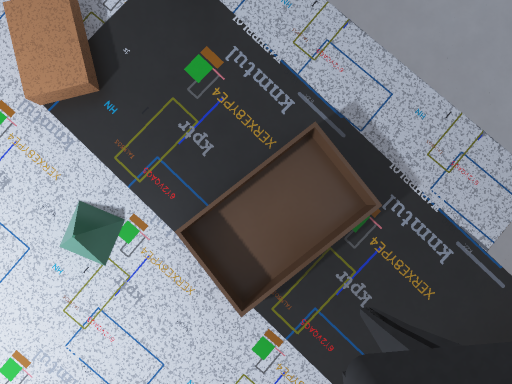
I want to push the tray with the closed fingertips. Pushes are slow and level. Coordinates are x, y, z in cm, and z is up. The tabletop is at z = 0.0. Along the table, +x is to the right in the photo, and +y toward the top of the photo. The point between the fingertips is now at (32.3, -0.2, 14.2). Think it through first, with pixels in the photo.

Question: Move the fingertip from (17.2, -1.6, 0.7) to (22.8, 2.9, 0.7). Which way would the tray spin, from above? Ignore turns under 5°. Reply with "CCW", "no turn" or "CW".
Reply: Center of mass: (277, 217)
Path: (185, 289) to (239, 247)
The line of the push goes through the center of mass.
That leaves almost no lever to turn it.
Answer: no turn
